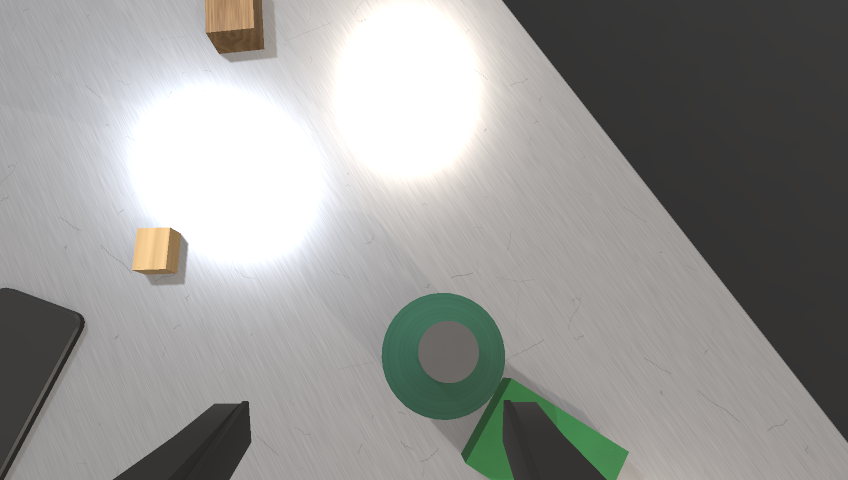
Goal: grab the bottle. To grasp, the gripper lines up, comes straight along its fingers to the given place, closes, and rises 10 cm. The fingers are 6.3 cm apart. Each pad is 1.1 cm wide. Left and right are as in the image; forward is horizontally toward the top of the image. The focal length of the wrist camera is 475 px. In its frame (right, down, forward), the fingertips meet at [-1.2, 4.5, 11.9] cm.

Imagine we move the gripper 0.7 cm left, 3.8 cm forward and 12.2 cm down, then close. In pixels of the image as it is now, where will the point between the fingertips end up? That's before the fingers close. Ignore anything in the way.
[385, 317]

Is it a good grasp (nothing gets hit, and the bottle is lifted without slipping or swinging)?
No

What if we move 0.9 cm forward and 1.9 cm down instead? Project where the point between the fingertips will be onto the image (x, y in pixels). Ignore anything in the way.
[383, 382]

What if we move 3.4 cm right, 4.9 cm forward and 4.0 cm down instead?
[484, 264]

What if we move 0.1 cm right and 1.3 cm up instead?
[377, 426]

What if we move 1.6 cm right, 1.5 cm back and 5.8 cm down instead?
[433, 449]
